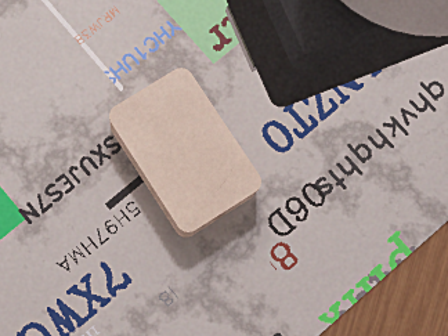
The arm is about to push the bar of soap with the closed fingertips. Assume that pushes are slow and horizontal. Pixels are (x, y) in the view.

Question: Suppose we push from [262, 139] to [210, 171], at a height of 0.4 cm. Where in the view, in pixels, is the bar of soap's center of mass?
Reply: [183, 152]

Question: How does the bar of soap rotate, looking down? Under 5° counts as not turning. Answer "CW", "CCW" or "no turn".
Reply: CW
